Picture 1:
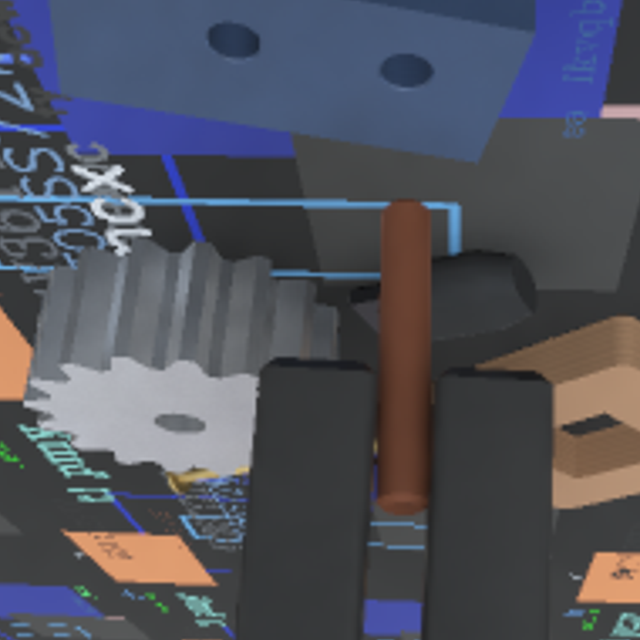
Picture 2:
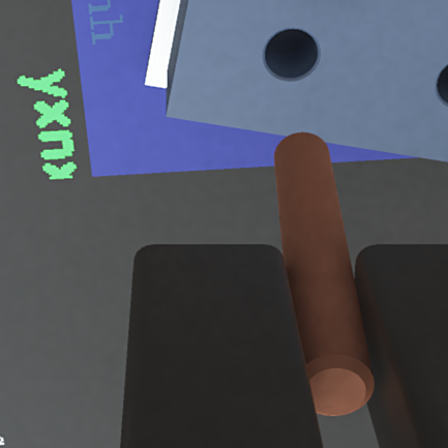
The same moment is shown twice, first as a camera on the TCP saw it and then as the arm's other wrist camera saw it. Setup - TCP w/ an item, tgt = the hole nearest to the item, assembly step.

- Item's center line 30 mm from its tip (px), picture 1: (403, 491)
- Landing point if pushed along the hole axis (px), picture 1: (415, 61)
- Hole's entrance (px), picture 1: (406, 72)
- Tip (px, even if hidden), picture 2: (301, 153)
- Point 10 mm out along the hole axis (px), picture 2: (302, 94)
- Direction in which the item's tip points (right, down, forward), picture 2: [0.04, -0.47, 0.88]
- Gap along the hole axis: 18.5 mm
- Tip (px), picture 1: (406, 208)
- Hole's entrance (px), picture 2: (291, 54)
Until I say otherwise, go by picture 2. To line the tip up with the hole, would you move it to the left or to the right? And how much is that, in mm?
Right, 1.4 mm
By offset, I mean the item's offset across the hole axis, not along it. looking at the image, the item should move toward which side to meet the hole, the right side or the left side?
the right side
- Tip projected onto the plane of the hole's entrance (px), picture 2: (281, 71)
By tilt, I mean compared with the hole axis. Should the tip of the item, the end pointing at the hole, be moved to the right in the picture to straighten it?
No
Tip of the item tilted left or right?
Right
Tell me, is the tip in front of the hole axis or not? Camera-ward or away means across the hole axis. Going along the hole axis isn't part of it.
No
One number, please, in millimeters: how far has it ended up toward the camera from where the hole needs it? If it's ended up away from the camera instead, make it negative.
-1.6 mm
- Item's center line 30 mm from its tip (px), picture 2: (332, 374)
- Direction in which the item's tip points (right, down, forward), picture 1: [0.01, -0.92, 0.39]
